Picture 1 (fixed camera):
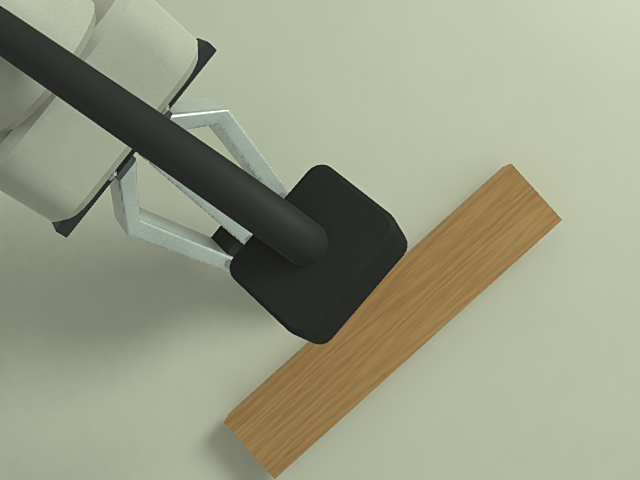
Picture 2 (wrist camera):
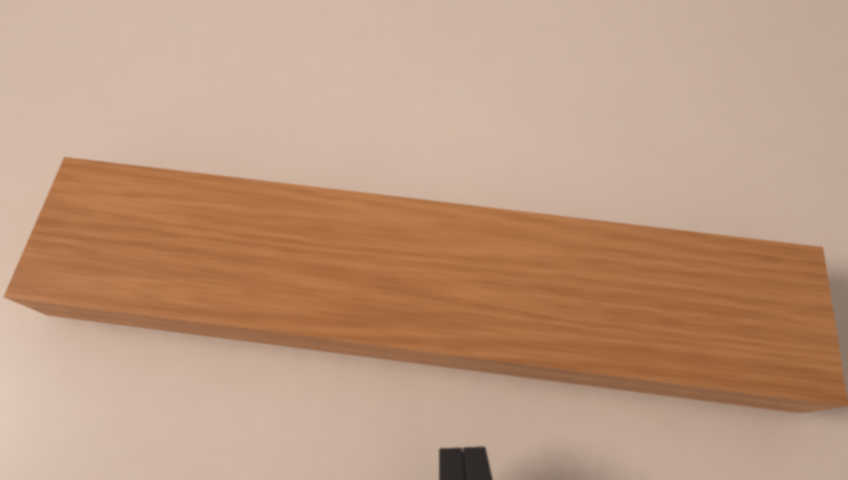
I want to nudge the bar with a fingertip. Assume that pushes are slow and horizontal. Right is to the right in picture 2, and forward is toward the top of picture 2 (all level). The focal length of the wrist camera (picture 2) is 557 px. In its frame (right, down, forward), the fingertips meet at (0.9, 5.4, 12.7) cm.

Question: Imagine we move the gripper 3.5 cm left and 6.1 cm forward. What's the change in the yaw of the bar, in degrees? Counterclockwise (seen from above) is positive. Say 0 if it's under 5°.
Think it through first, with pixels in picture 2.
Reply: The push goes from (461, 479) to (324, 233).
In picture 2, it goes mostly up.
The center of mass is at (423, 282). Projected to the push's height, it's at (424, 277).
The push's line passes left of the center of mass.
Pushing up, left of the center of mass, turns it clockwise.
Answer: -15
